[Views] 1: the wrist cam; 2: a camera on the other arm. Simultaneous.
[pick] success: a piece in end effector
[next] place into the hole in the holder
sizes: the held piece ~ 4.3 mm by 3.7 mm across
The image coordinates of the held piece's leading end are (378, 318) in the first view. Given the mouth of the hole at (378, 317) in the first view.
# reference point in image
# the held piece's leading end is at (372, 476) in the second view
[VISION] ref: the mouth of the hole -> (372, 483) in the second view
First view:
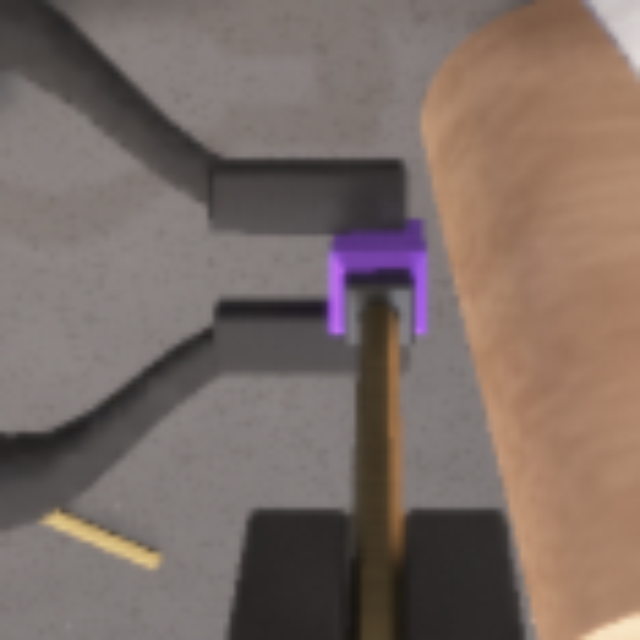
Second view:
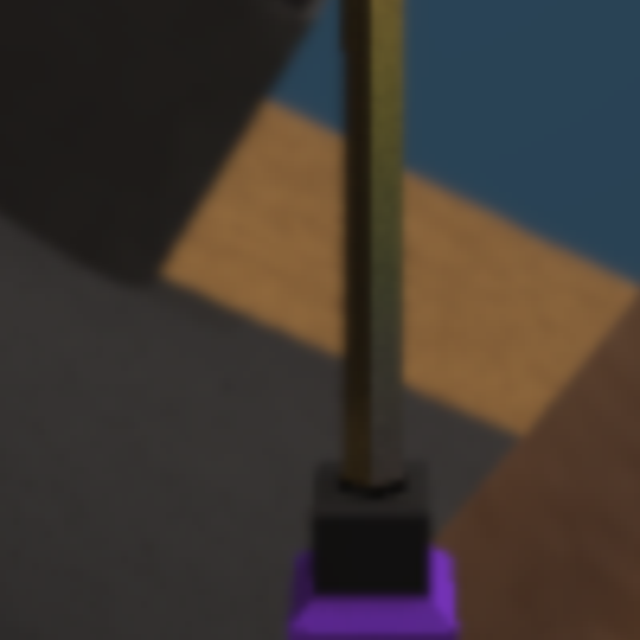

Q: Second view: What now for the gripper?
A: It's lined up and straight, so guide it straight in.
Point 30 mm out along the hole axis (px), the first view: (378, 424)
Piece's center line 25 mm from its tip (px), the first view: (378, 405)
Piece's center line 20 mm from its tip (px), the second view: (372, 172)
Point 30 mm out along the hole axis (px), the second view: (371, 17)
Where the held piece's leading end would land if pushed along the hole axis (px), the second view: (372, 483)
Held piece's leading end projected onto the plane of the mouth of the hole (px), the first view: (378, 317)
